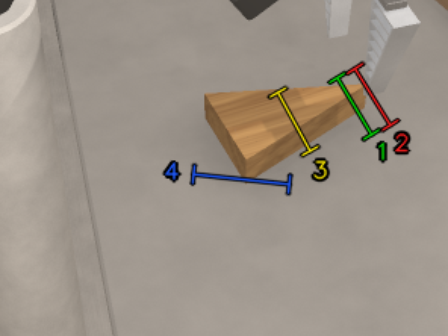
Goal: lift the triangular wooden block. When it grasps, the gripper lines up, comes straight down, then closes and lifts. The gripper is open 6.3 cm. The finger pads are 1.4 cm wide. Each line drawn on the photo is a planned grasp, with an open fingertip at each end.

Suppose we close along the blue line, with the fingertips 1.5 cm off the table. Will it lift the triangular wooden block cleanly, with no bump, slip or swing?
No
